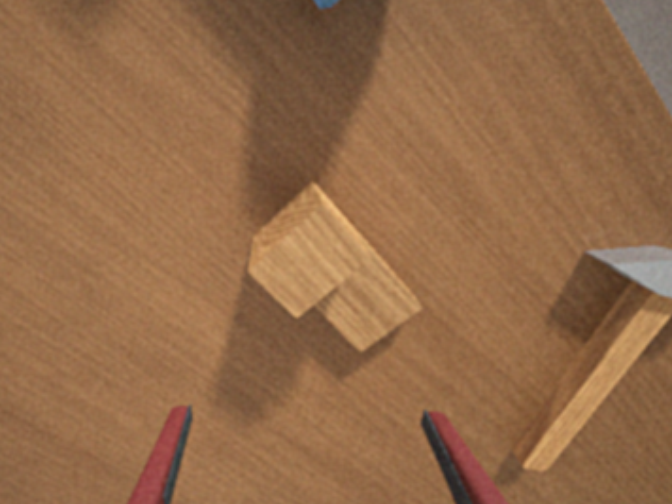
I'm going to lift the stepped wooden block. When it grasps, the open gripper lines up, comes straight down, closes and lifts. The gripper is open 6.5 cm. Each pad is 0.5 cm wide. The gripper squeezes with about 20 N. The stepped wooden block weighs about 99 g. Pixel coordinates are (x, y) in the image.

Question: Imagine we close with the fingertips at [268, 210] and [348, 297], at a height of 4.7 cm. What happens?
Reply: It's held firmly, and lifts cleanly.
